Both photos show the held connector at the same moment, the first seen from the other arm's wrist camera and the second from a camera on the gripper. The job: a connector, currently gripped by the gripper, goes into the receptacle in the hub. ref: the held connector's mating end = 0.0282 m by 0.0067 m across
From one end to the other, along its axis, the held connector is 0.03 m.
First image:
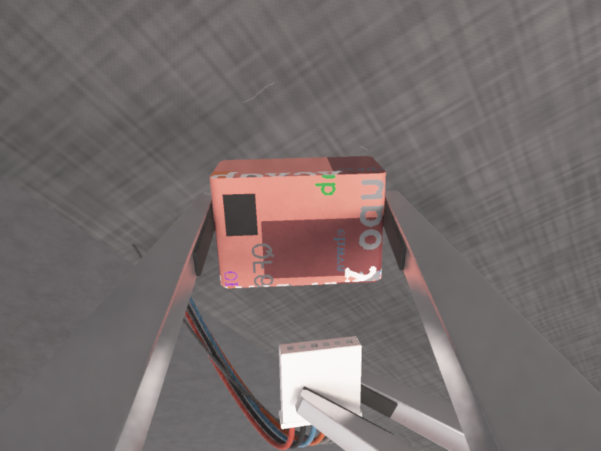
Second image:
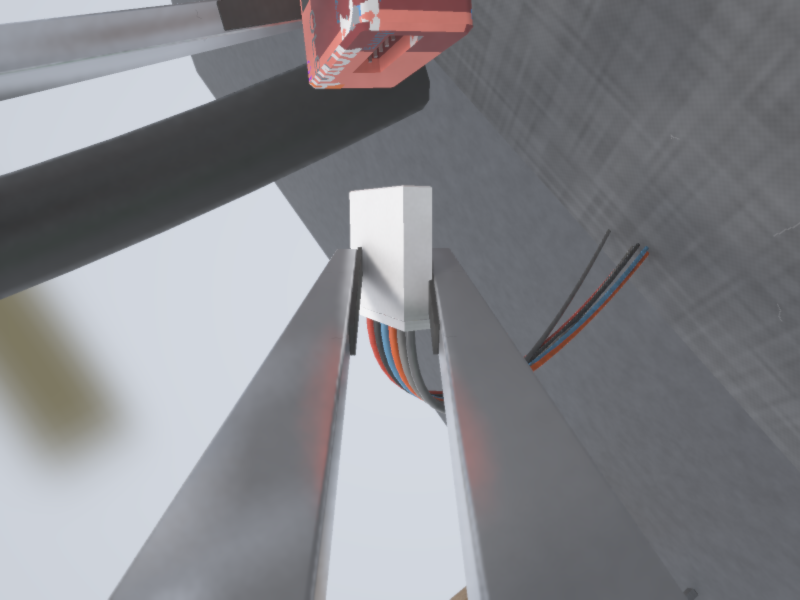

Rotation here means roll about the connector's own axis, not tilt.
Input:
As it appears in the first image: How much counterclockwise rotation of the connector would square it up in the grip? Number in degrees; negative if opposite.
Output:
-26
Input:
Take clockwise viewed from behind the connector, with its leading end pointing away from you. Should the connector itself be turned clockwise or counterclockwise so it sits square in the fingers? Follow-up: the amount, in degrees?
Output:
Counterclockwise, 26°
